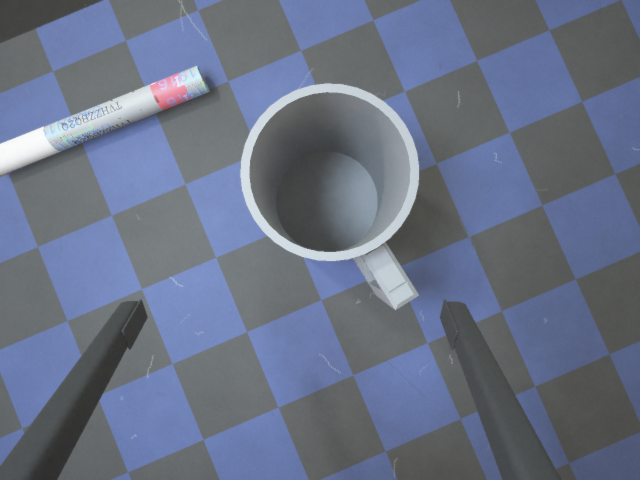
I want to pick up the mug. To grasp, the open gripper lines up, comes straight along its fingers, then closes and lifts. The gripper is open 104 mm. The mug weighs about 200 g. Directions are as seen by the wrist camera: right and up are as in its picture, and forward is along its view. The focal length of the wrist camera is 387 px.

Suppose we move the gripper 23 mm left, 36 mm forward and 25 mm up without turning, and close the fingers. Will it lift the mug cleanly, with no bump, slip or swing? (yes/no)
no
